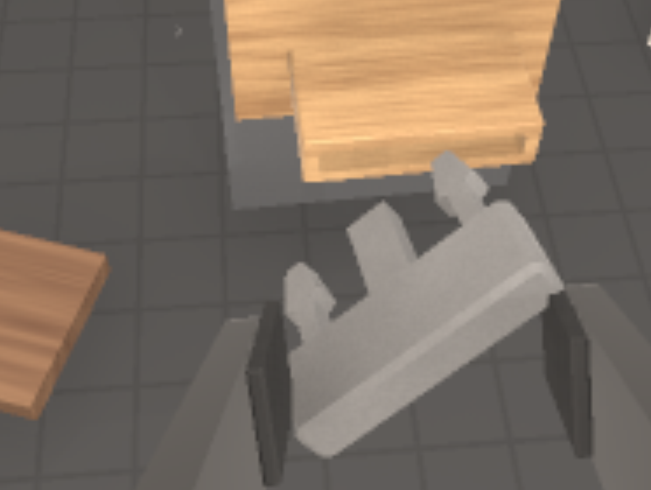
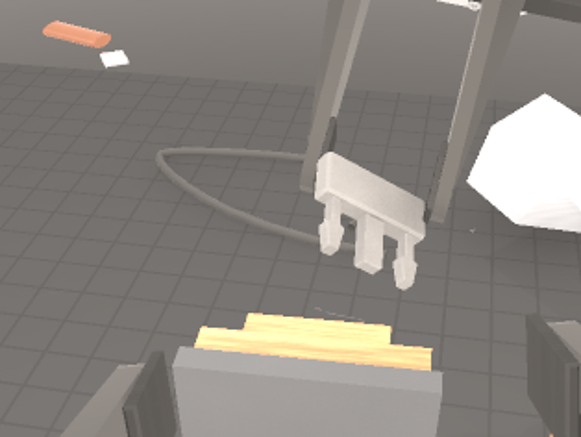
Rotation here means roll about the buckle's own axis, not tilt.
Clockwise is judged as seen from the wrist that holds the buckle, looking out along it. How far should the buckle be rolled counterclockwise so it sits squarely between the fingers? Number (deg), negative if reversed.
-31
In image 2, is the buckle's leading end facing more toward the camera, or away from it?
Toward
